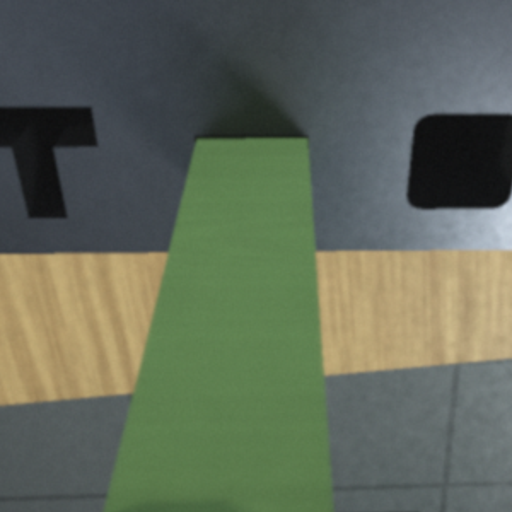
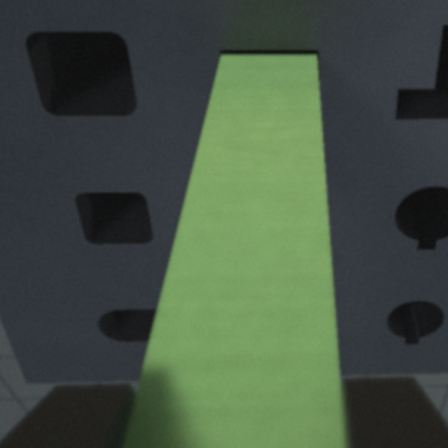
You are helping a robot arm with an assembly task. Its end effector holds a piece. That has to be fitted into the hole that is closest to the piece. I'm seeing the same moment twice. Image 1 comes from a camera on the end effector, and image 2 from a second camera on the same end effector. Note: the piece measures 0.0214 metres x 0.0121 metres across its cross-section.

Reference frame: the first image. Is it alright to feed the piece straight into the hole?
Yes. It's lined up and straight, so slide it straight in.
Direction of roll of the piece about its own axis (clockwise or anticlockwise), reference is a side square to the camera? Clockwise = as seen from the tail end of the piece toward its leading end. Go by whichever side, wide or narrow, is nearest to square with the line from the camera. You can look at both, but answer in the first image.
anticlockwise
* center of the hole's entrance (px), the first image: (252, 164)
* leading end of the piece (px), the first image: (253, 165)
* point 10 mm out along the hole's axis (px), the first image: (250, 190)
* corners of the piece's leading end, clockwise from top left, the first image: (196, 138), (307, 138), (306, 191), (201, 191)
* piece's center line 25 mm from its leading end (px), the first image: (247, 240)
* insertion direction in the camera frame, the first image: [-0.04, -0.50, 0.87]
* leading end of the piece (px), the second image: (269, 78)
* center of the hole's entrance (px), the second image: (270, 74)
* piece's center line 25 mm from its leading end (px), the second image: (264, 142)
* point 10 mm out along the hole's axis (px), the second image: (268, 97)
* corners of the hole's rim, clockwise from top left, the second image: (220, 50), (319, 49), (318, 98), (224, 98)
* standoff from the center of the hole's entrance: 1.1 mm
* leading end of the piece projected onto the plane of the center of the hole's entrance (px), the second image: (270, 76)
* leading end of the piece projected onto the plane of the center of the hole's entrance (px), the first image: (253, 162)
